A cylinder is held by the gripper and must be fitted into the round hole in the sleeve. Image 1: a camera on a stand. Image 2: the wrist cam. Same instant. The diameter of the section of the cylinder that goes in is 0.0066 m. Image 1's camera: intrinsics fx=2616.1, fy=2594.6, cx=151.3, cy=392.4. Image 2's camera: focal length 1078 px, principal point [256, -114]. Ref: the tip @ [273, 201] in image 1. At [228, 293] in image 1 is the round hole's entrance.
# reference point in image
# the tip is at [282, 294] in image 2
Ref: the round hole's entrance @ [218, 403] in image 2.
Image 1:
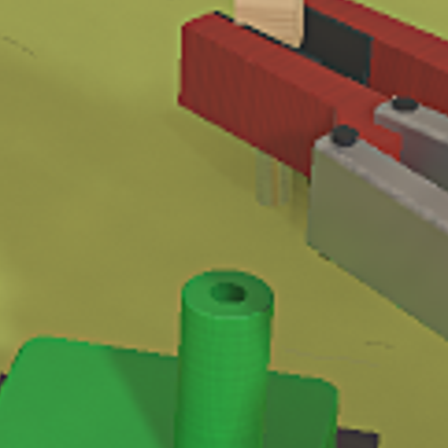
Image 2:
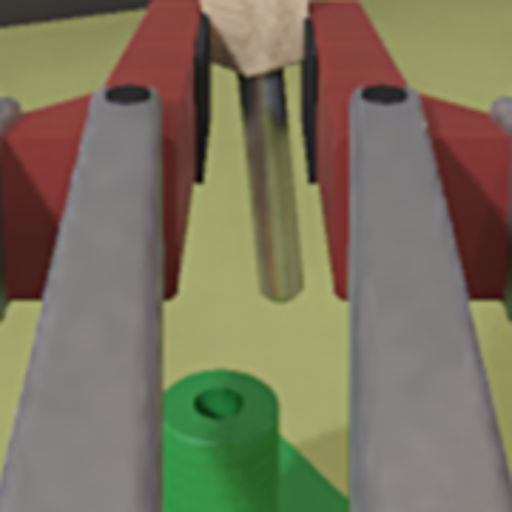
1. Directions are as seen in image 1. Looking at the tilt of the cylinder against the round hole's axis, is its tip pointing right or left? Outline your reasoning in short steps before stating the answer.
Tip at [273, 201]
30 mm back along its center line: [270, 64]
If it were straight, that would be at [283, 60]
The difference has a component of 12.5 px left
At about 5.5 px/mm, that's 12.5 / 5.5 = 2.3 mm
Its top leans asin(2.3 / 30) = 4° that way, so its tip points right
Answer: right
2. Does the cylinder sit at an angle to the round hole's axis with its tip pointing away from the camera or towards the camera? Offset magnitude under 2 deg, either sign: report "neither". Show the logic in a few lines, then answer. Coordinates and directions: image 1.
If it were straight, the cylinder would be seen about 59° from end-on
It's seen about 56° from end-on
Its top leans 59 - 56 = 3° towards the camera, so its tip points away from the camera
Answer: away
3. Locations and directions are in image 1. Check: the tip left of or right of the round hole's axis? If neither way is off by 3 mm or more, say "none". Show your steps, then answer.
Tip at [273, 201], round hole at [228, 293]
Gap along the axis ≈ 17.8 mm
Pushed straight in, it lands at [267, 279]
Its miss has a component of 37.8 px right
Scale that way ≈ 5.21 px/mm
Offset = 37.8 / 5.21 = 7.3 mm
Answer: right
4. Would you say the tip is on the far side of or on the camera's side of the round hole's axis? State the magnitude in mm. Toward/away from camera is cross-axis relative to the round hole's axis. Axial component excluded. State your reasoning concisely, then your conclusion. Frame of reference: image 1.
Image 1: tip at [273, 201], round hole at [228, 293]
Image 2: tip at [282, 294], round hole at [218, 403]
Let g be the gap along the axis, d the offset away from image 1's camera, and s the offset to the right in image 1
s ≈ 7.2 mm
In image 1 it looks 18.0 mm out along the axis: 0.84 g + 0.54 d = 18.0
In image 2 it looks 9.0 mm across the axis (right is positive): 0.77 d + 0.63 s = 9.0
Solving: g = 17.7 mm, d = 5.8 mm
Answer: far side, 5.8 mm
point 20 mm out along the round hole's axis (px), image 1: [234, 203]
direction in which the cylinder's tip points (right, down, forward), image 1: [0.04, 0.79, 0.62]
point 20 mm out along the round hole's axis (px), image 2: [217, 273]
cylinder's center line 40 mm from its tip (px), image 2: [254, 18]
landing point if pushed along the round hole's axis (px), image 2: [281, 410]
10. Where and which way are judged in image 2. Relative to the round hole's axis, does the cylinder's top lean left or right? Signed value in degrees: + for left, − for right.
6
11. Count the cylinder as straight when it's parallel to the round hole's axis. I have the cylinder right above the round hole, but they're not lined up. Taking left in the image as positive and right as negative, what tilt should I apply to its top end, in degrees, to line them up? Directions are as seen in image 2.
-6°
